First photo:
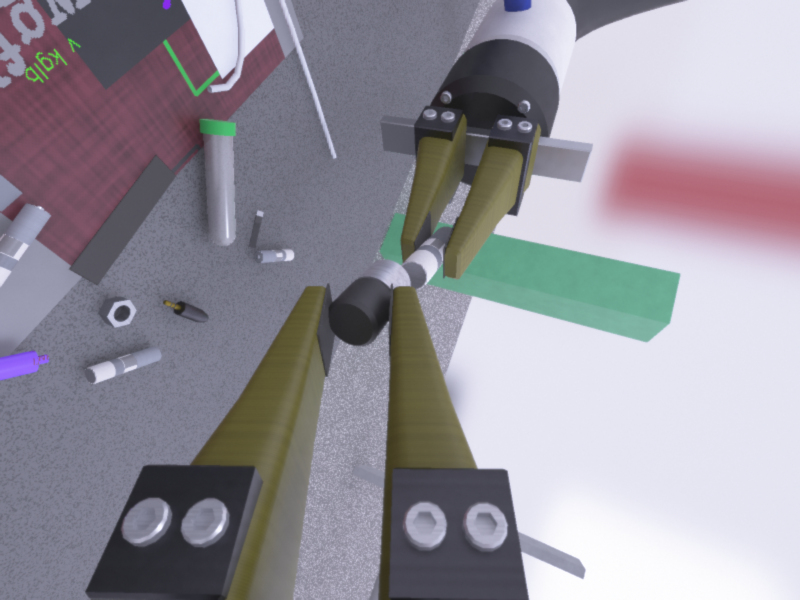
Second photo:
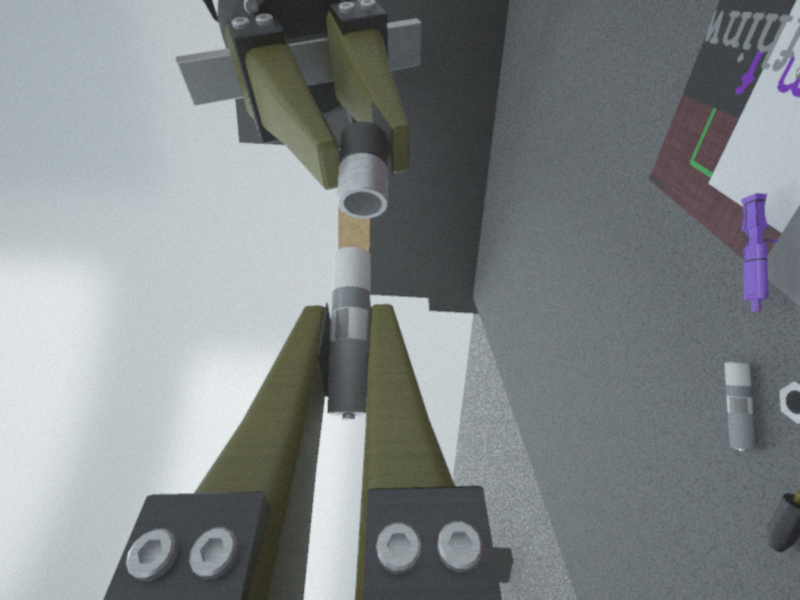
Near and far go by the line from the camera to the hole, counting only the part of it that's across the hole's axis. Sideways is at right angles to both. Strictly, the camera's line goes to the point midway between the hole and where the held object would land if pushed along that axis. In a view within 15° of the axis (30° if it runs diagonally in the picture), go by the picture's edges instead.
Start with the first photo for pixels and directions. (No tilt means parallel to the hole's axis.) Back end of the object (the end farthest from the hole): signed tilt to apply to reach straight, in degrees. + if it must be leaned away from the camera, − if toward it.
-3°
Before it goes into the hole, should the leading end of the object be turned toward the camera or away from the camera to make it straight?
away
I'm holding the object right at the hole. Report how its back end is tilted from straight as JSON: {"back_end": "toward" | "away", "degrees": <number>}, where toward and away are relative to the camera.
{"back_end": "away", "degrees": 3}
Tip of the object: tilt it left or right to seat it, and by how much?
Right by 2°
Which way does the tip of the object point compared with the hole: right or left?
Left
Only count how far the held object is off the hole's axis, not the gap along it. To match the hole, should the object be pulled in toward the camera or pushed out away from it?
Pulled in
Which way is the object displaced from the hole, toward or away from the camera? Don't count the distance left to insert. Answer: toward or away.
away
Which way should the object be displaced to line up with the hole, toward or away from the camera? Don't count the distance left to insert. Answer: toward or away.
toward
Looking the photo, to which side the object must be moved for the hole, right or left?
Left
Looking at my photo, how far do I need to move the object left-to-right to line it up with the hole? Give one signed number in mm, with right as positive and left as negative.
-4.9 mm
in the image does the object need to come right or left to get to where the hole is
left
